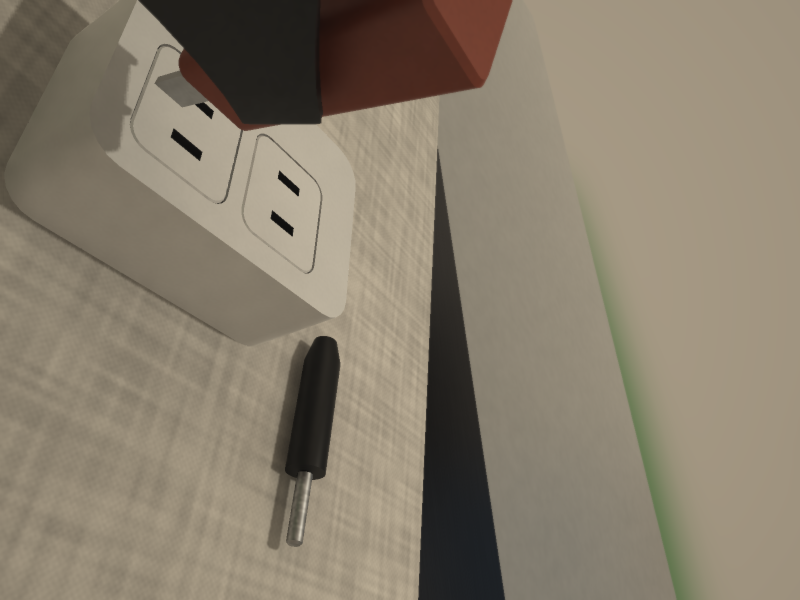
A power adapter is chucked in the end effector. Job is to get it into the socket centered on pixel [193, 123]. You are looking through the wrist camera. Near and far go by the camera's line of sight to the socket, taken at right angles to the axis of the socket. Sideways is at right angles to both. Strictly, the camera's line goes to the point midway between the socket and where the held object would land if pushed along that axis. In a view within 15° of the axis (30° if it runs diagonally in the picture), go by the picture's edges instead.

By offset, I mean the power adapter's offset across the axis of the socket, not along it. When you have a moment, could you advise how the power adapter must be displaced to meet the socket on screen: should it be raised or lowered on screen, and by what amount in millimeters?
Lowered, 9.6 mm
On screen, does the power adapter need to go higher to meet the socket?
No
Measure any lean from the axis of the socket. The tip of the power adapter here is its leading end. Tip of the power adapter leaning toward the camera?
No
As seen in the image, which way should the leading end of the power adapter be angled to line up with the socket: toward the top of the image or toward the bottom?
bottom
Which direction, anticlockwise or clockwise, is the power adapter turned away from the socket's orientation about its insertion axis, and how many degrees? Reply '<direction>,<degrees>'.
anticlockwise,2
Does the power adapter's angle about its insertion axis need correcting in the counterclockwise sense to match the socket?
No.
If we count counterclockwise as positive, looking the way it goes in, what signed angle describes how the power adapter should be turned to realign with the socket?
-2°
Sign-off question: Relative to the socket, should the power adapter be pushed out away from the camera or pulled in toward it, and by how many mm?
Out away from the camera, 7.5 mm
